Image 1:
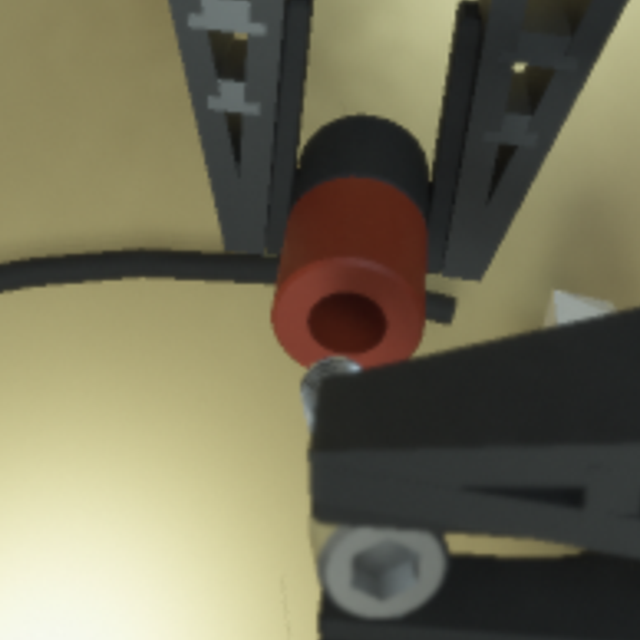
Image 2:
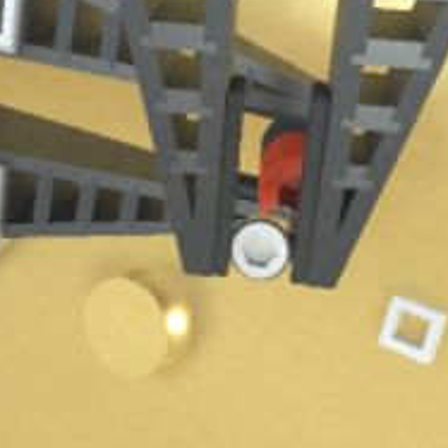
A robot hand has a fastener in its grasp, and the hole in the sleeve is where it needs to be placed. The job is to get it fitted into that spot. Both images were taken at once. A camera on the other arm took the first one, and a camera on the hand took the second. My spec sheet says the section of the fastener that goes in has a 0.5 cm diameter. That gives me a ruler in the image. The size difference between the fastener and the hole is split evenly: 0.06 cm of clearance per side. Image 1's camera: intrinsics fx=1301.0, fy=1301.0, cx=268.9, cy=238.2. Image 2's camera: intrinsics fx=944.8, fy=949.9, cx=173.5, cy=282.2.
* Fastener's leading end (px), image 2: (281, 222)
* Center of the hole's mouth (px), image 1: (347, 324)
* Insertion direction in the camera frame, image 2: [0.10, -0.45, 0.89]
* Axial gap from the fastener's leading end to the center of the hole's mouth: 10.4 mm
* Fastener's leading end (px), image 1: (333, 384)
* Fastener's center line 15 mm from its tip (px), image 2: (266, 242)
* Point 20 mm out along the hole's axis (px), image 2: (300, 251)
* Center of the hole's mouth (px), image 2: (298, 196)
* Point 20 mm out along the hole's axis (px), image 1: (327, 509)
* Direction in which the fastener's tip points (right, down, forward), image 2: [0.24, -0.22, 0.95]
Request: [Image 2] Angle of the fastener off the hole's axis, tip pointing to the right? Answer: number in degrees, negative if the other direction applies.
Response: 7
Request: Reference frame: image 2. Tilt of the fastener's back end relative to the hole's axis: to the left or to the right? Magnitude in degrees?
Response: 7° left
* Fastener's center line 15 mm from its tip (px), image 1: (369, 512)
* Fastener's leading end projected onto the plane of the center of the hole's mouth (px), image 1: (343, 297)
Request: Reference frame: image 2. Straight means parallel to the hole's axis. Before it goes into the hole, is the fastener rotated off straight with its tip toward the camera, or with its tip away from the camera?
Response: It's rotated with its tip away from the camera.
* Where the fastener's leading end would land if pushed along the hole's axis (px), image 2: (281, 195)
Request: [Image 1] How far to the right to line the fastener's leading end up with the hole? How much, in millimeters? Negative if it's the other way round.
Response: 0.5
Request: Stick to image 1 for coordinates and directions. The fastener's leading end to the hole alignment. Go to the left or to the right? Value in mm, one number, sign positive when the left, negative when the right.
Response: -0.5
